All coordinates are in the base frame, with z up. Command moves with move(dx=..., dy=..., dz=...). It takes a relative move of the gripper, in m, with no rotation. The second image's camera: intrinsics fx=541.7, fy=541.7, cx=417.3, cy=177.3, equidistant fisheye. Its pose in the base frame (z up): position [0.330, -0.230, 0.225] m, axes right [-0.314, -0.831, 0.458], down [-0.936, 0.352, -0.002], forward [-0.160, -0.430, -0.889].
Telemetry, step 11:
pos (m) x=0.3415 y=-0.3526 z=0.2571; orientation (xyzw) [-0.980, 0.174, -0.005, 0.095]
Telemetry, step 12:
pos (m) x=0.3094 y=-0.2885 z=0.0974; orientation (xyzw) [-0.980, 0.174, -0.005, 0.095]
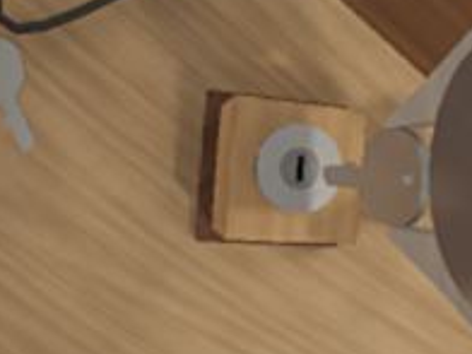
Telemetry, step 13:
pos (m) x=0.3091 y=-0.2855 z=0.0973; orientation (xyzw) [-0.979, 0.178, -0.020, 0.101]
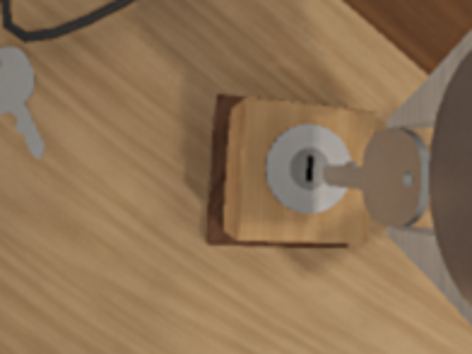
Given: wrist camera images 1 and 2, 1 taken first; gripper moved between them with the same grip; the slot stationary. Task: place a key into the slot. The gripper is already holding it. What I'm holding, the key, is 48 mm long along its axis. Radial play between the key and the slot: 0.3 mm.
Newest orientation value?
[-0.979, 0.178, -0.020, 0.101]
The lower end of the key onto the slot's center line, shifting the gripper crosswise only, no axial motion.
move(dx=0.0016, dy=0.0005, dz=0.0000)
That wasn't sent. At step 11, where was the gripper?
x=0.3415 y=-0.3526 z=0.2571
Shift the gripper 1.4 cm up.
move(dx=0.0000, dy=0.0000, dz=0.0140)
